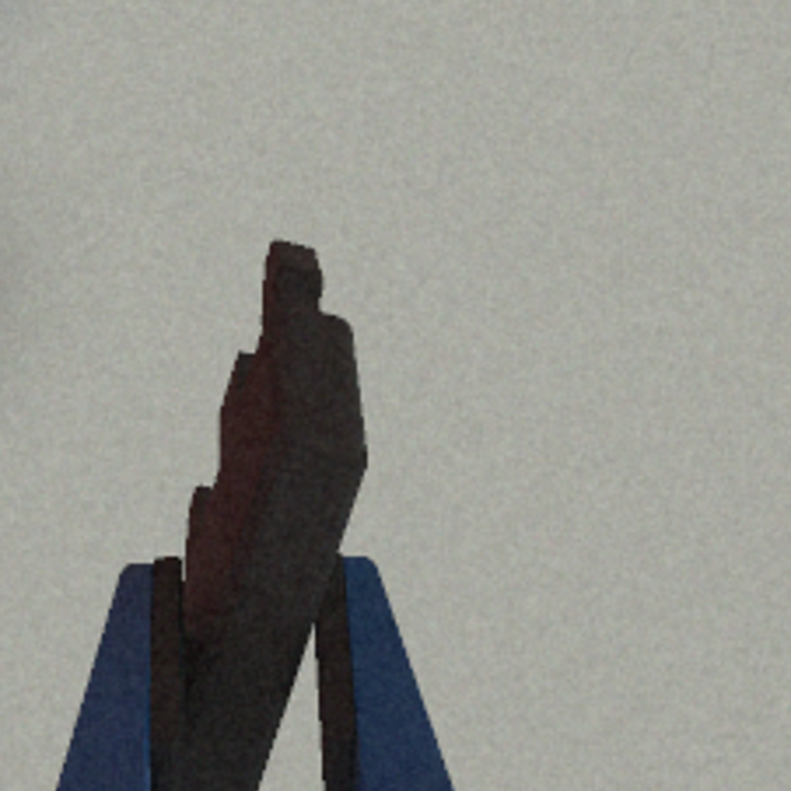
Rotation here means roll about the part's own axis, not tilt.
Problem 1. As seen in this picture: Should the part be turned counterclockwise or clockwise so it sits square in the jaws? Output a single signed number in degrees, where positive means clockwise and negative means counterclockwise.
-17
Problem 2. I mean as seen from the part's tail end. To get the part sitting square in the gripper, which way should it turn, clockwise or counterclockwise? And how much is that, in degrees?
Counterclockwise, 17 deg
